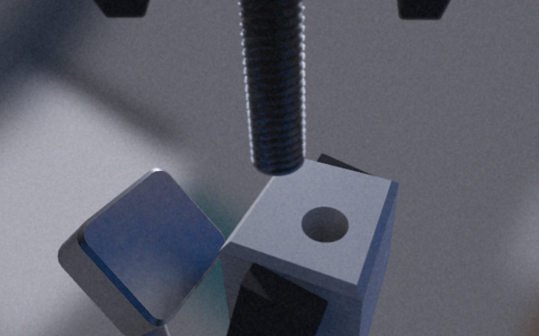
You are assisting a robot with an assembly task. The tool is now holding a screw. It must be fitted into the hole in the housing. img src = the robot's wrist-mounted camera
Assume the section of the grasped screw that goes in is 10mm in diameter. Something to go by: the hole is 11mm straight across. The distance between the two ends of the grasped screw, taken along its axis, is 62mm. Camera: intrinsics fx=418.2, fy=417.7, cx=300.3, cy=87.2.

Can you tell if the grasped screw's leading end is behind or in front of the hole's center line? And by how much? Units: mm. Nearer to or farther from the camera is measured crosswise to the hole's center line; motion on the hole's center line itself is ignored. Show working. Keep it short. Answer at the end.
Tip at (278, 160), hole at (324, 223)
Gap along the axis ≈ 25.2 mm
Pushed straight in, it lands at (282, 255)
Its miss has a component of 31.4 px toward the viewer
Scale that way ≈ 3.57 px/mm
Offset = 31.4 / 3.57 = 8.8 mm
Final answer: 8.8 mm in front

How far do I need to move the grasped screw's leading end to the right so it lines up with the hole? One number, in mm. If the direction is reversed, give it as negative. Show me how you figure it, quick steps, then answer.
Tip at (278, 160), hole at (324, 223)
Gap along the axis ≈ 25.2 mm
Pushed straight in, it lands at (282, 255)
Its miss has a component of 42.7 px to the left
Scale that way ≈ 4.52 px/mm
Offset = 42.7 / 4.52 = 9.4 mm
Final answer: +9.4
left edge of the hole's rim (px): (301, 223)
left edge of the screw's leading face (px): (252, 160)
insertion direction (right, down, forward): [0.01, 0.88, 0.47]
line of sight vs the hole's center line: 44°
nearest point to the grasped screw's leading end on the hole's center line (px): (327, 133)
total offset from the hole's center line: 12.9 mm
